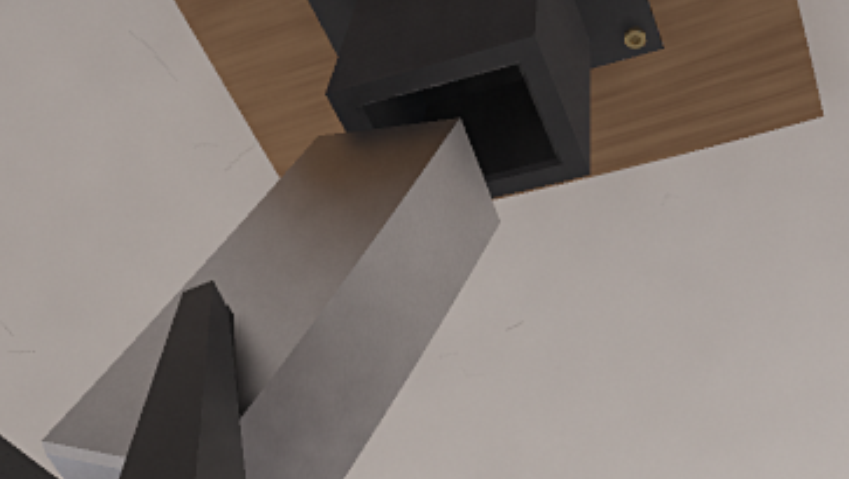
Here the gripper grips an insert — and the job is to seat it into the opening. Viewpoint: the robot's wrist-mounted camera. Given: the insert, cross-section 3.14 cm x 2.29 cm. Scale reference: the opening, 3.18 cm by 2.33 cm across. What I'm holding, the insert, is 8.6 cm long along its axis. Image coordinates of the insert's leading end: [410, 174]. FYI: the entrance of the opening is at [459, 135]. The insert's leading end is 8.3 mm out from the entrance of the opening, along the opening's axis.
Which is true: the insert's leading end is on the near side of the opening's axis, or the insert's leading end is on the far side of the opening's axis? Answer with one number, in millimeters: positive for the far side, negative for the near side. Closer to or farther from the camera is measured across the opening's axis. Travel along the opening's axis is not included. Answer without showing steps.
+5

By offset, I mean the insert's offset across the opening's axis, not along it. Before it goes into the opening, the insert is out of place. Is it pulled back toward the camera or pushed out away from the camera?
Pushed out

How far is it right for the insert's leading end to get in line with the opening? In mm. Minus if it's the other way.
+8

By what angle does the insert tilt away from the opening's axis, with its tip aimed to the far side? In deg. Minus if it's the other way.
0

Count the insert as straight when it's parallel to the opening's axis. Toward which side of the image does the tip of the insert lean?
Right

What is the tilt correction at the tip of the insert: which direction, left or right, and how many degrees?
Left, 16°

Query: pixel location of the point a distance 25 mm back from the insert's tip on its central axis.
[351, 255]

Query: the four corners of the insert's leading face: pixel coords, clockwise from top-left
[328, 137], [459, 120], [495, 213], [366, 222]

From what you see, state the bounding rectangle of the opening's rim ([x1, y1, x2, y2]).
[360, 66, 556, 196]

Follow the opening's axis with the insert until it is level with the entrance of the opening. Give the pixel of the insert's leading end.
[416, 147]
